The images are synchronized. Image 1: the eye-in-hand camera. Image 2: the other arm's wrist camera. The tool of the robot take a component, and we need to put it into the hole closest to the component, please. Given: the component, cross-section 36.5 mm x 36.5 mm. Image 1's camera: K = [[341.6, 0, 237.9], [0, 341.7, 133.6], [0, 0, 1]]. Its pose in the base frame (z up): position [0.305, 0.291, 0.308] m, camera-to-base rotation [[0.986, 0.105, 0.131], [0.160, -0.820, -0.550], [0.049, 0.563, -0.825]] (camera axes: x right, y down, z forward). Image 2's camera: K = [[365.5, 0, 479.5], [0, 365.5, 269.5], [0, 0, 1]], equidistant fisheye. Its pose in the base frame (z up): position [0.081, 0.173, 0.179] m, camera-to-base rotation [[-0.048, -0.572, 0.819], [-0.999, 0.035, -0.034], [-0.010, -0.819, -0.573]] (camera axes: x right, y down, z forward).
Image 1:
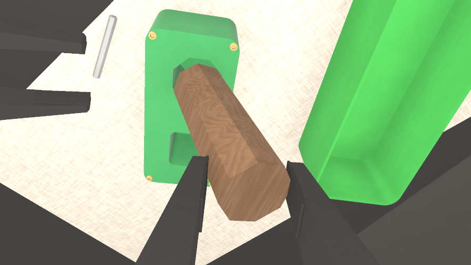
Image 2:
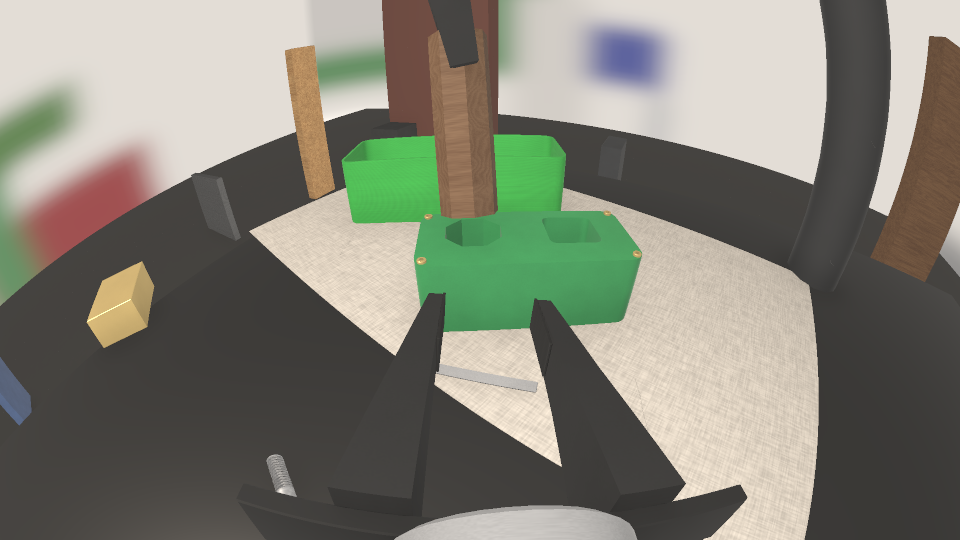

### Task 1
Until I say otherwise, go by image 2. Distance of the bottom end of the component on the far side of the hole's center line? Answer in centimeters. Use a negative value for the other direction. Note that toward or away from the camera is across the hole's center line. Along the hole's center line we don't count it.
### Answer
+0.18

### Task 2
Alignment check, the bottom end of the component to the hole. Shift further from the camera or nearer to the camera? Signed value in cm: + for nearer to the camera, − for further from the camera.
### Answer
+0.18

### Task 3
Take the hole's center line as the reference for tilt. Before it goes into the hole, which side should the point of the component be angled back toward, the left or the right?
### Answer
It should be angled back toward the left.

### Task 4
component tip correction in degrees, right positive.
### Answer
-3

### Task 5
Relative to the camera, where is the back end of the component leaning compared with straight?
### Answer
Away from the camera

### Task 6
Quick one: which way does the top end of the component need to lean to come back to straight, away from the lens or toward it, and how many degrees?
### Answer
Toward the lens, 16°

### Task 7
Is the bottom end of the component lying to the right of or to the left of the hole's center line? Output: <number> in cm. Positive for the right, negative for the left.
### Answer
-0.21

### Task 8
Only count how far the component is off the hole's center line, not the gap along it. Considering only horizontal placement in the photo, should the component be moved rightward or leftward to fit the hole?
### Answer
It should be moved rightward.
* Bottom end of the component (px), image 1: [198, 87]
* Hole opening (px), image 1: [197, 81]
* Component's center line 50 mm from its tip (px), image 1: [216, 119]
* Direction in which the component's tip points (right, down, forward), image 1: [-0.32, -0.54, 0.78]
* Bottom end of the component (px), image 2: [469, 212]
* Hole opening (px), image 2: [473, 231]
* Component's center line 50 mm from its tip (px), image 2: [464, 139]
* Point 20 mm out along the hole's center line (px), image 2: [472, 205]
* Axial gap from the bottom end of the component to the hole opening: 1.39 cm
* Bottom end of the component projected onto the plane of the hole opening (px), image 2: [470, 230]
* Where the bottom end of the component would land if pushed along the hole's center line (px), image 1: [199, 79]

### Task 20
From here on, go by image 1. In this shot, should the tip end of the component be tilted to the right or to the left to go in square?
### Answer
It should be tilted to the right.

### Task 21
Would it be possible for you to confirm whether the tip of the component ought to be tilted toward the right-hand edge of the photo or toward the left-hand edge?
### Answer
It ought to be tilted toward the right-hand edge.
